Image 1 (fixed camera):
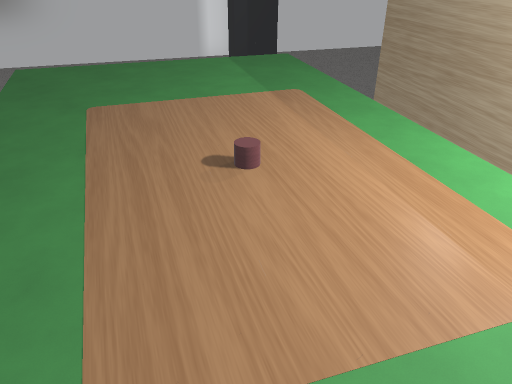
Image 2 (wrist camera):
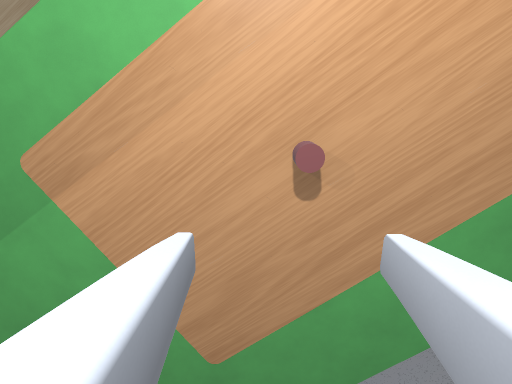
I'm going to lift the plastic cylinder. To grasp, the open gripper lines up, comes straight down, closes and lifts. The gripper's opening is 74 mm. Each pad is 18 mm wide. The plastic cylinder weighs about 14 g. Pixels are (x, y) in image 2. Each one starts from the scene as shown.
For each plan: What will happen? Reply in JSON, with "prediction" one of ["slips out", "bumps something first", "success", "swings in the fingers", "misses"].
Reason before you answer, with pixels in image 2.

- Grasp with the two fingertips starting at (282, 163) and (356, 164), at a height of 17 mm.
Way in: clear.
The fingers overlap it by 8 mm from their tips.
Width at the pads: 27 mm
Once gripped, the pads press on it head-on.
Weight: about 14 g
Center of mass: (307, 156), 7 mm horizontally from the middle of where it's gripped
The pads can hold that.
Answer: {"prediction": "success"}

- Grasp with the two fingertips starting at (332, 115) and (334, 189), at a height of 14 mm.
Way in: clear.
Between the pads: nothing. They close 2 mm to the side of it.
Answer: {"prediction": "misses"}

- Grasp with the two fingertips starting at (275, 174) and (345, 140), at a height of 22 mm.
Way in: clear.
The fingers overlap it by 3 mm from their tips.
Width at the pads: 28 mm
Once gripped, the pads press on it head-on.
Weight: about 14 g
Center of mass: (307, 156), 0 mm horizontally from the middle of where it's gripped
The pads can hold that.
Answer: {"prediction": "success"}
